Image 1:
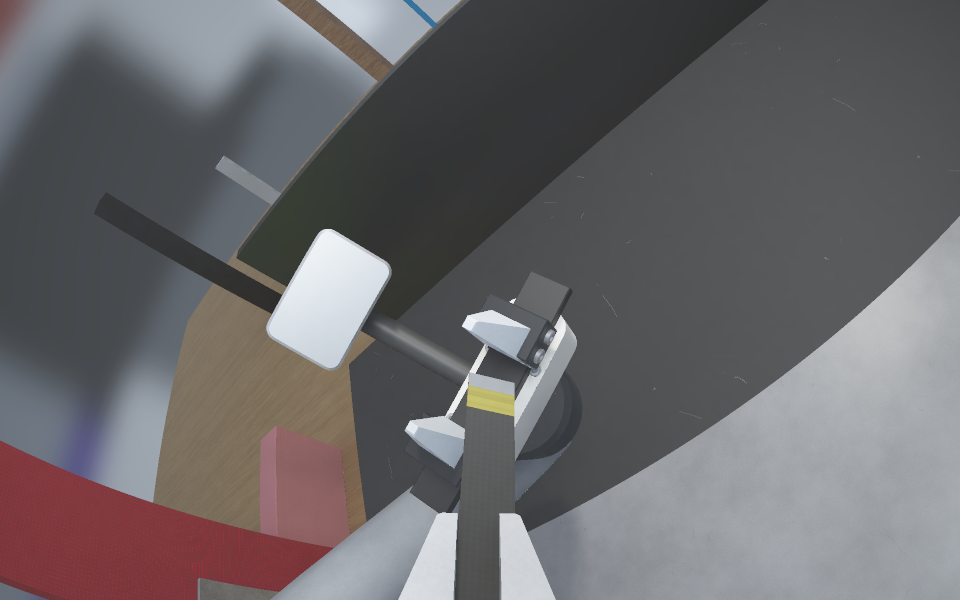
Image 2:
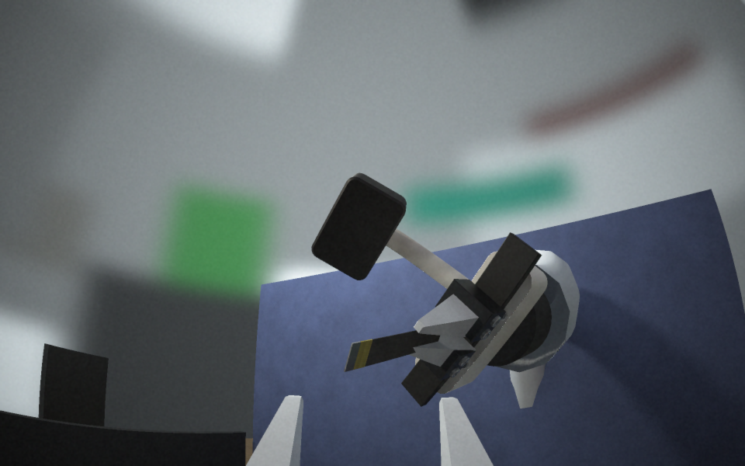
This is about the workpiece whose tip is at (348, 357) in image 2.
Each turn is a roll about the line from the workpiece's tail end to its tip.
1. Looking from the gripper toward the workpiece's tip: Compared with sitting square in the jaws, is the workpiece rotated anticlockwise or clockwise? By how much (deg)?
Clockwise, 18°
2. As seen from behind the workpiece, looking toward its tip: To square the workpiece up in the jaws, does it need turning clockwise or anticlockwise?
Anticlockwise
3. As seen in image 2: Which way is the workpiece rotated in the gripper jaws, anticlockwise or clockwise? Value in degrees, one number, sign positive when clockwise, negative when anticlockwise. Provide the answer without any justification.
-18
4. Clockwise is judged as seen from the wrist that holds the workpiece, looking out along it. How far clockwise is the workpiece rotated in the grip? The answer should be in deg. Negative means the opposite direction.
18
